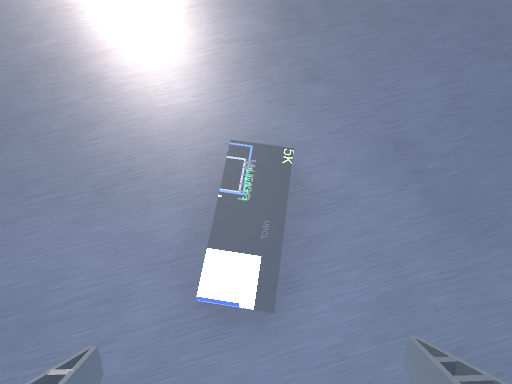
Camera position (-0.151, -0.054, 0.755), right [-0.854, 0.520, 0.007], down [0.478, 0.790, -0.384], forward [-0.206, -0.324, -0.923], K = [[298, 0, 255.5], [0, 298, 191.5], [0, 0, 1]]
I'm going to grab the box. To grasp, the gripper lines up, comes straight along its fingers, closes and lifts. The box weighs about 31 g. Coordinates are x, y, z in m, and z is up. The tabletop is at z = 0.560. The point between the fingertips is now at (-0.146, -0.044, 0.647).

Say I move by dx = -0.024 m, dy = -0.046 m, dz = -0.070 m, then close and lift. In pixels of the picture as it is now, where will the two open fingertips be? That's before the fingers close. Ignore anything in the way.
(168, 245) and (329, 241)

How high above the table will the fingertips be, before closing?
0.017 m

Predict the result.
It's held firmly, and lifts cleanly.

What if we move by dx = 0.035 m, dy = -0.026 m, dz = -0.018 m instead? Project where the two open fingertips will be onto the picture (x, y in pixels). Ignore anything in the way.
(9, 340) and (267, 332)

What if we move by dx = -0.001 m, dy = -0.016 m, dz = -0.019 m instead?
(111, 311) and (357, 304)

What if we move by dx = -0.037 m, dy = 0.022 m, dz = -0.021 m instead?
(241, 351) and (491, 343)

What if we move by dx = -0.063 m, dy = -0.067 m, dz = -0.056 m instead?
(205, 178) and (363, 174)

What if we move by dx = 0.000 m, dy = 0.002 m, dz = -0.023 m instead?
(131, 357) and (381, 349)

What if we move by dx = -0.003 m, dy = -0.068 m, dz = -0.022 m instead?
(78, 205) and (289, 200)
